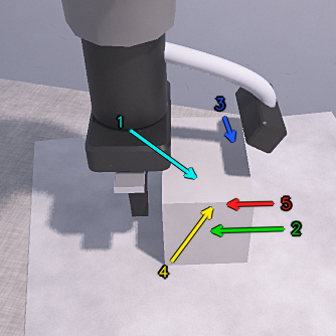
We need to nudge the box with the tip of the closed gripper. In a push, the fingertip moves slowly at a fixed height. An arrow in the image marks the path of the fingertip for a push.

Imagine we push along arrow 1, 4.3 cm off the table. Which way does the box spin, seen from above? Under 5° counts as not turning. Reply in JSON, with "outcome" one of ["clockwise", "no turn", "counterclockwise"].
{"outcome": "clockwise"}
